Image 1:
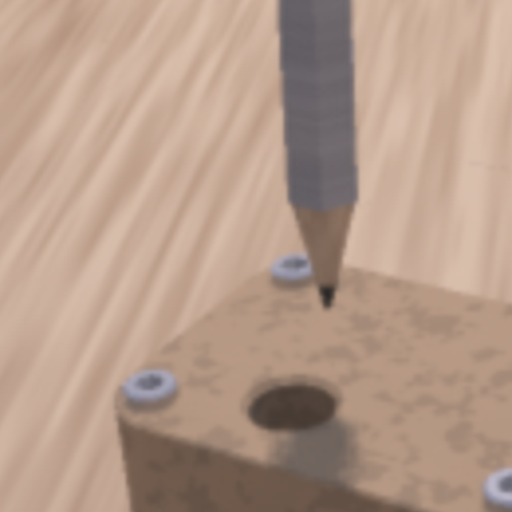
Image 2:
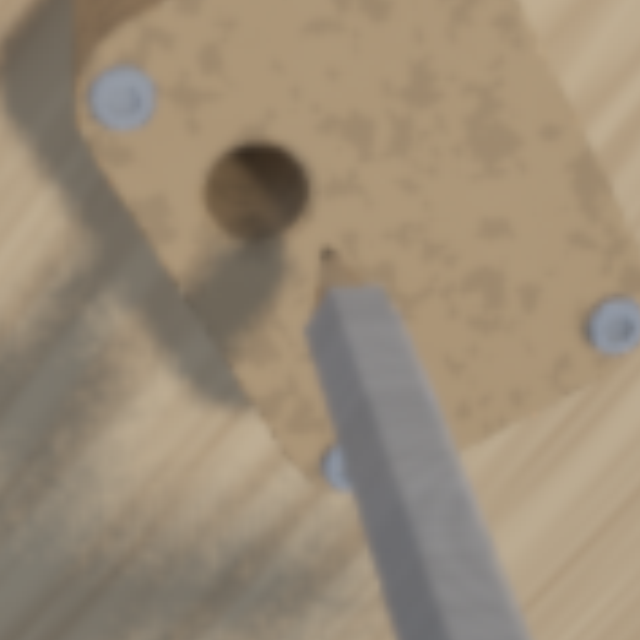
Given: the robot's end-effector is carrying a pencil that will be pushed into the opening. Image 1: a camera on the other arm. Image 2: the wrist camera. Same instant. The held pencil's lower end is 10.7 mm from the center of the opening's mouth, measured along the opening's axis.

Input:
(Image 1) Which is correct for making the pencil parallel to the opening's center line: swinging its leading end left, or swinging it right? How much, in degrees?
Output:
Right, 2°
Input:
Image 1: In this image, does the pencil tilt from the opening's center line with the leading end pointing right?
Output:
No
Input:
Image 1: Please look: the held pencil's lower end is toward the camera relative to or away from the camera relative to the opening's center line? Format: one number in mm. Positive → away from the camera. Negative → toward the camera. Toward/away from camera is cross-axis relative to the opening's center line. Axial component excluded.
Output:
1.4
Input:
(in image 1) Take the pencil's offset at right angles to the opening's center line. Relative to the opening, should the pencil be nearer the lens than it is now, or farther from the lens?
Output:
Nearer
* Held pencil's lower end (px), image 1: (327, 308)
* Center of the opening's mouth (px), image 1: (291, 402)
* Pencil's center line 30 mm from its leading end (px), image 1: (317, 50)
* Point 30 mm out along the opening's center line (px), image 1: (267, 156)
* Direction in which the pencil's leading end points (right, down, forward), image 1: [0.01, 0.87, 0.49]
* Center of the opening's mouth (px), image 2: (257, 195)
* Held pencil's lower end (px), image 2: (326, 250)
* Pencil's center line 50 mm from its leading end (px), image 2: (452, 604)
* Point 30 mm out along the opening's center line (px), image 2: (295, 348)
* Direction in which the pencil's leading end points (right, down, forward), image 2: [-0.02, -0.45, 0.89]
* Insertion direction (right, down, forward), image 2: [0.01, -0.43, 0.90]
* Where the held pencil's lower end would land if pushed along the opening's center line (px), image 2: (310, 202)
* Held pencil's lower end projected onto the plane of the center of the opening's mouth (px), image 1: (334, 391)
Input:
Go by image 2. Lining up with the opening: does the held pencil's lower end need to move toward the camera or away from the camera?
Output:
Toward
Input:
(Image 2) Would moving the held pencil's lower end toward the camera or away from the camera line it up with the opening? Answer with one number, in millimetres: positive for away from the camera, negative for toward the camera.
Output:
-2.1
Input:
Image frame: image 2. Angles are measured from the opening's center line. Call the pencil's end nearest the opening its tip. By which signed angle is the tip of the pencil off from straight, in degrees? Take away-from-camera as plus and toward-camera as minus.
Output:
-2°
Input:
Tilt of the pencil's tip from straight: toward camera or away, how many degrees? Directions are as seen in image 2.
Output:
Toward, 2°
